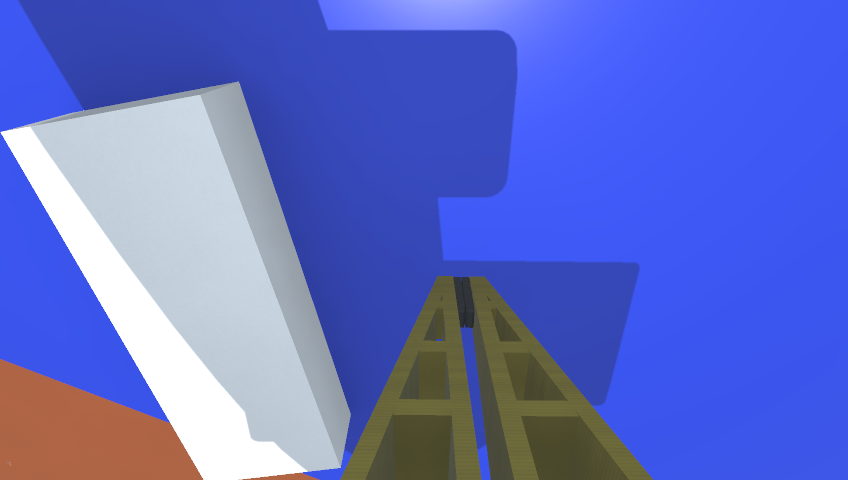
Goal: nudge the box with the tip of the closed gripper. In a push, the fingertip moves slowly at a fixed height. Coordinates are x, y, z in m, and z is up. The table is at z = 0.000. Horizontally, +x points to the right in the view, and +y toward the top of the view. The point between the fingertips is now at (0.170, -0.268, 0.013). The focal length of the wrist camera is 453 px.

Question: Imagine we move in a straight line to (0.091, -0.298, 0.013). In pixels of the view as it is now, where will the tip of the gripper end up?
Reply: (189, 369)

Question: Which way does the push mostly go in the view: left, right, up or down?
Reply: left

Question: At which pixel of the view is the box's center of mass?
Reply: (220, 309)

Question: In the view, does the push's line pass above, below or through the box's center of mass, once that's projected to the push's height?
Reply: Below it

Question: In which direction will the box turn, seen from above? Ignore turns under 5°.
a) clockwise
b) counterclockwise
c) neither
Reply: a
